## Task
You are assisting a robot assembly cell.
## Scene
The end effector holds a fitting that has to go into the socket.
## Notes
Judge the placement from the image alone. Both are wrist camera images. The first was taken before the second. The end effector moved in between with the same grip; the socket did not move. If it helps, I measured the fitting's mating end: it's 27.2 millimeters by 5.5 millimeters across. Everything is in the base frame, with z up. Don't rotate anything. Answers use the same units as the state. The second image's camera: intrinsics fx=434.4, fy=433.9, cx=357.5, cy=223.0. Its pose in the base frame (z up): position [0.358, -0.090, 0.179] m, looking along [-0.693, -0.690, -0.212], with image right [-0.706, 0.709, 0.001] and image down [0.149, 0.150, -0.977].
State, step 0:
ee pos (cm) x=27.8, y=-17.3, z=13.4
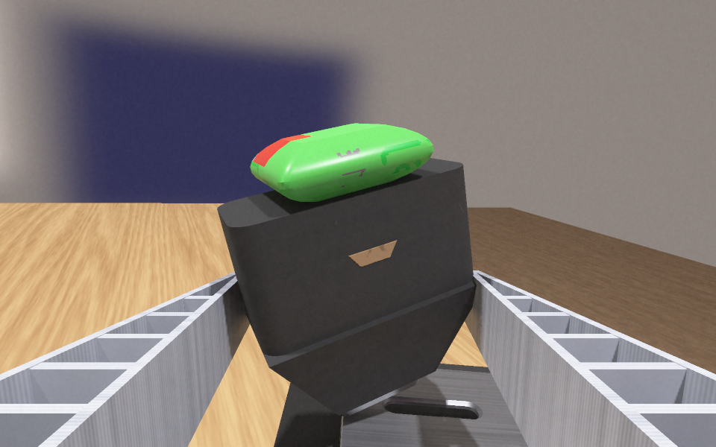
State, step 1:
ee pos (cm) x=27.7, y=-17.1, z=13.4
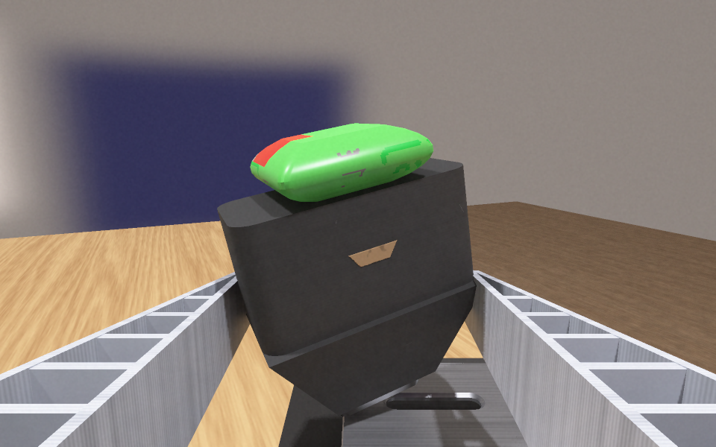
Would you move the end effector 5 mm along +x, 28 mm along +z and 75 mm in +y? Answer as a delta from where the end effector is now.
x=0.5, y=7.5, z=2.8
